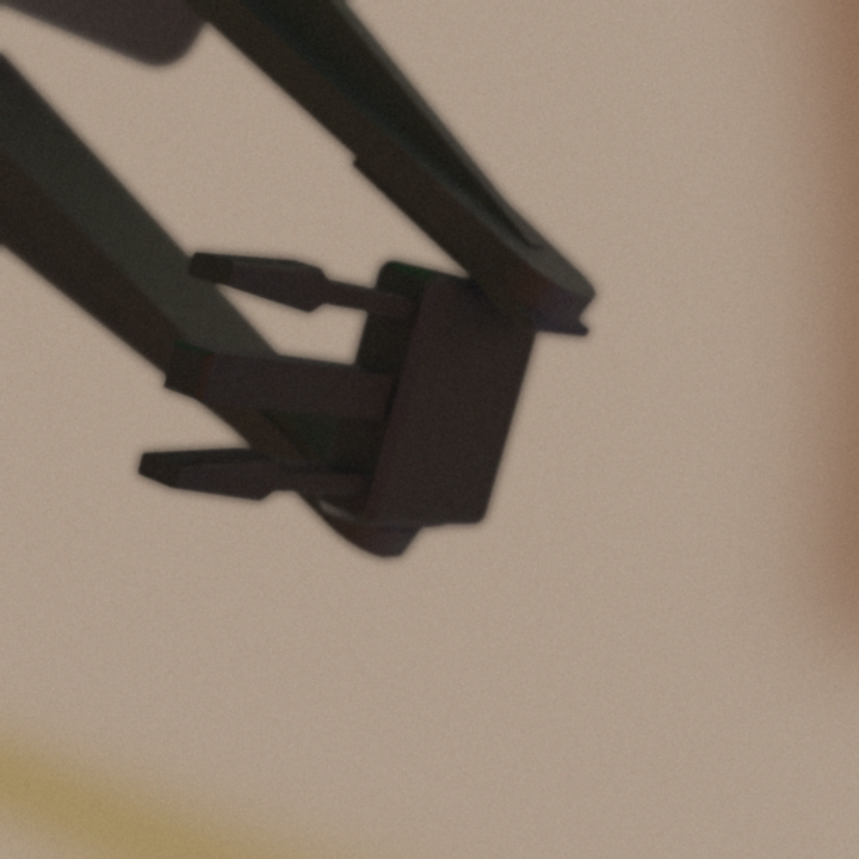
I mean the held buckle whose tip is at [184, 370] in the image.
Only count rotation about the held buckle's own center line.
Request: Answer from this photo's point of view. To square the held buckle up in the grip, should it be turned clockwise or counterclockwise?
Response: Clockwise

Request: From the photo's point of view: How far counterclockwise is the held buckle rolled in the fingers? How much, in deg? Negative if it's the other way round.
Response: 24
